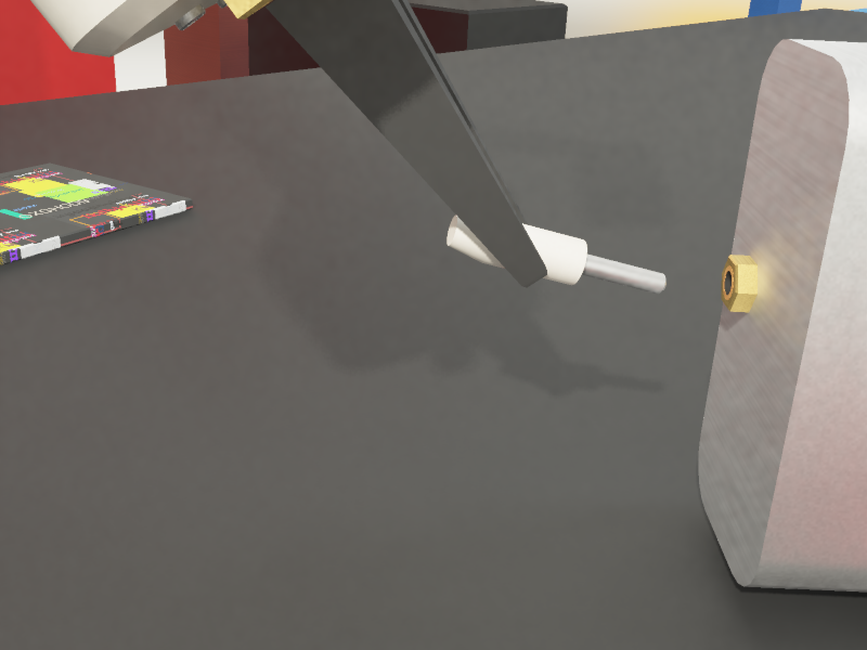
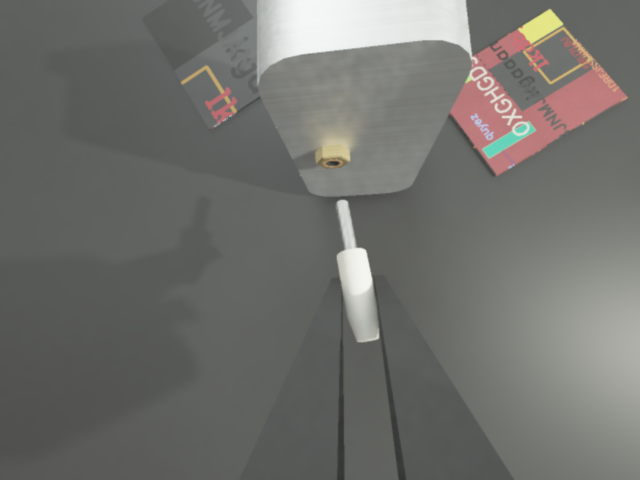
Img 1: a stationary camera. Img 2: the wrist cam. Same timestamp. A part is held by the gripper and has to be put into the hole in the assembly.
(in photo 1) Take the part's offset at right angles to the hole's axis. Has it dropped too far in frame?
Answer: Yes
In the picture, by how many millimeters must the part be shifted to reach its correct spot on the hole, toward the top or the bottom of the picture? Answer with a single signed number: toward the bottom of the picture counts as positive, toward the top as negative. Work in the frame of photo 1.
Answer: -0.9 mm
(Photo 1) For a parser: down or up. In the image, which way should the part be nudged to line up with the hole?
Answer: up
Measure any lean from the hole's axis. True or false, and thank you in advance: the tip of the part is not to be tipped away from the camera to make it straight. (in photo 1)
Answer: True
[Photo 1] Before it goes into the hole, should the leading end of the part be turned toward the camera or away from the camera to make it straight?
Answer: toward
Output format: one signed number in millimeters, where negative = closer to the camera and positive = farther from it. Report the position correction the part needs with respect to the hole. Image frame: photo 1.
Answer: 2.0
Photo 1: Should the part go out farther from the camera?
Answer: Yes
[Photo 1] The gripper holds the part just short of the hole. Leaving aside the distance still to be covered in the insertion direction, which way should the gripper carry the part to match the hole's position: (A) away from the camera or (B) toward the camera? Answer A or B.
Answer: A
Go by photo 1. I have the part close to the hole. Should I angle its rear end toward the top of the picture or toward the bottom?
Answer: Bottom
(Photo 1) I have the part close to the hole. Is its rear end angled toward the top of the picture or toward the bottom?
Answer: Top
